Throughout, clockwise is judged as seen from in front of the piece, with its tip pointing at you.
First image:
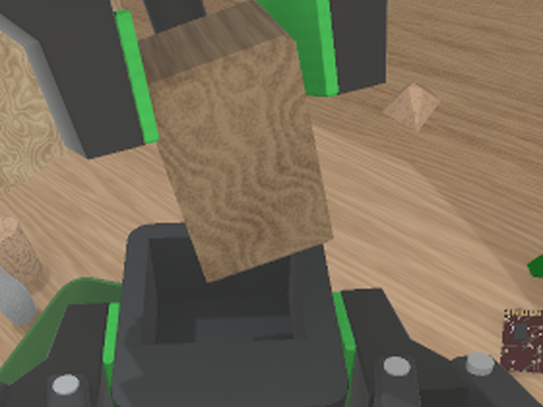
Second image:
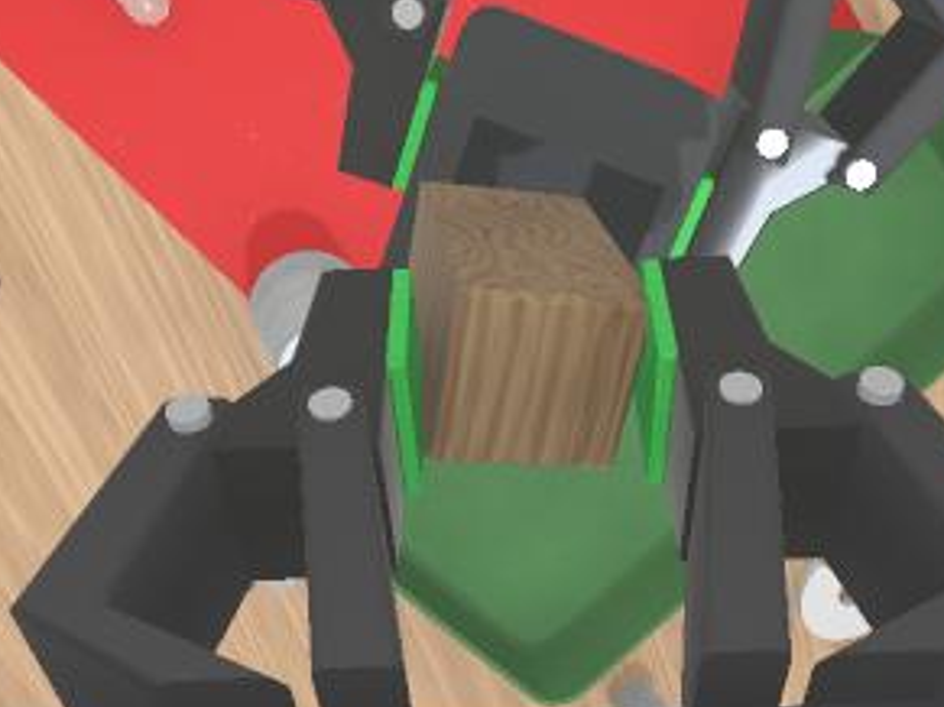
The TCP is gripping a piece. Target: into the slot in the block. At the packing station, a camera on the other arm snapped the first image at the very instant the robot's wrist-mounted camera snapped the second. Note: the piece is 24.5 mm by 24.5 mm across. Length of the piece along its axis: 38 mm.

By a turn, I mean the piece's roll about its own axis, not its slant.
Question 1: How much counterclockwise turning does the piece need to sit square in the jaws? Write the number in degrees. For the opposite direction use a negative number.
-12
